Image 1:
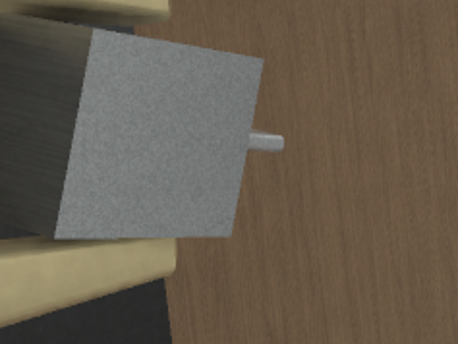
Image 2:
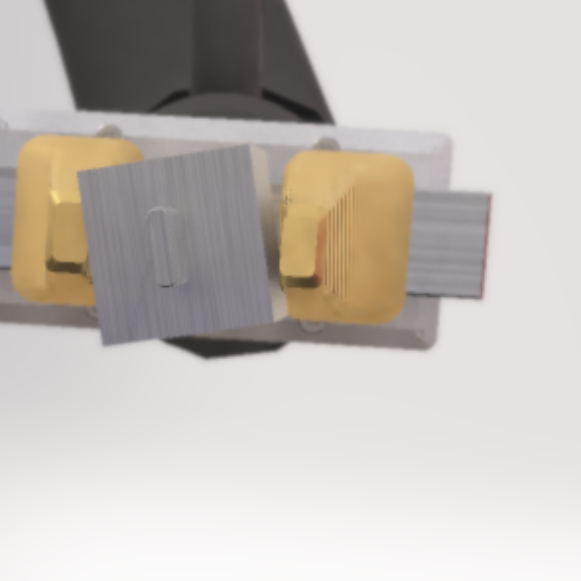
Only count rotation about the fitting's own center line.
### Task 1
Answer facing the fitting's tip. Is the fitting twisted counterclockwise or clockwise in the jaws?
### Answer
Counterclockwise
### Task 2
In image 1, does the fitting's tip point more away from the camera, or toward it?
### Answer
Away
